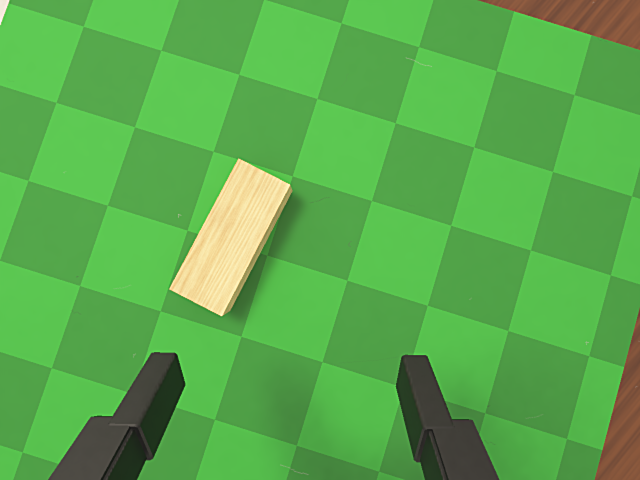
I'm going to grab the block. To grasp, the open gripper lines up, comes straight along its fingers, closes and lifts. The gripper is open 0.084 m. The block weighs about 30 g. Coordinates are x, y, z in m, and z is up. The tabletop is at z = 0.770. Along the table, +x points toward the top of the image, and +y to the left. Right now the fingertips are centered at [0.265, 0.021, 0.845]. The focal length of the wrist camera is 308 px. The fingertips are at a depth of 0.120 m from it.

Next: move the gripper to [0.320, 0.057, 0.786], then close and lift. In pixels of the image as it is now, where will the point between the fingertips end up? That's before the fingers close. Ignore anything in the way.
[237, 237]

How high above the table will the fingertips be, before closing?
0.016 m

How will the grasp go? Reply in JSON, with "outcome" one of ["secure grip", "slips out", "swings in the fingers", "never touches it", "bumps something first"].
{"outcome": "slips out"}
